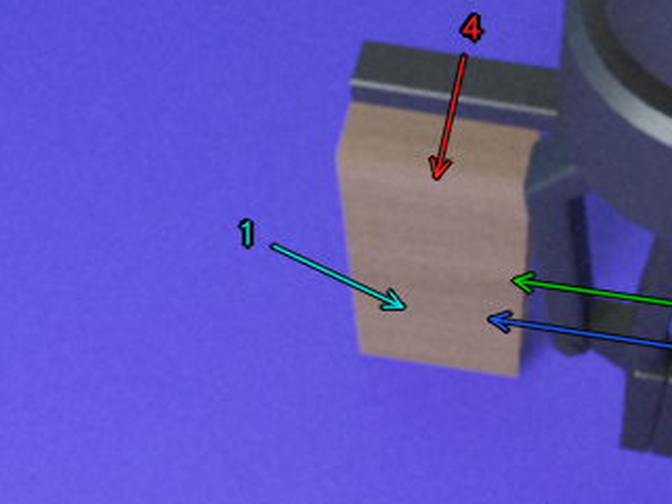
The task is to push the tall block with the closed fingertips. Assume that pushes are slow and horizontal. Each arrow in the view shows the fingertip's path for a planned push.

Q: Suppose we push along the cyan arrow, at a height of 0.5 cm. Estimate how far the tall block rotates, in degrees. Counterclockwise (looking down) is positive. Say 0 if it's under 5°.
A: 0
